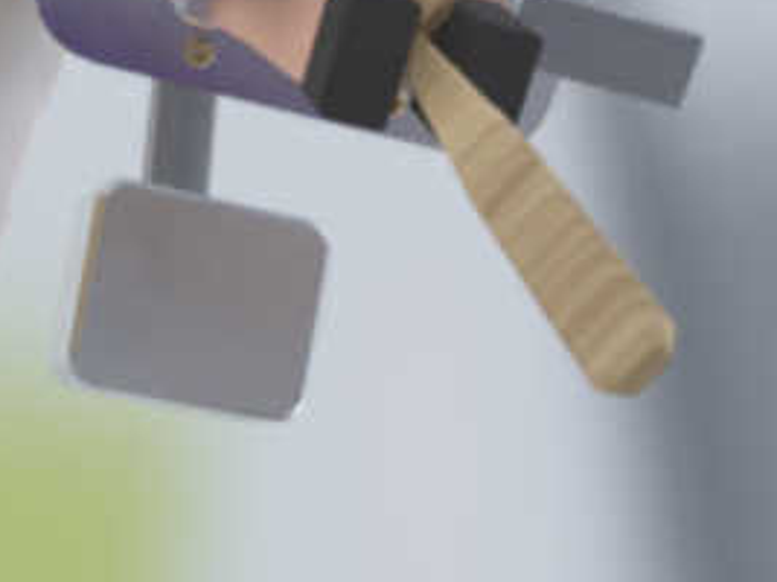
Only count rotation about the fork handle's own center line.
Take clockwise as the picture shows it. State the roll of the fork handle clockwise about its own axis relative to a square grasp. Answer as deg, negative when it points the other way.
26
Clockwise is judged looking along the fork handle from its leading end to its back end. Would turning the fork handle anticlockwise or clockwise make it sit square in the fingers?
Anticlockwise
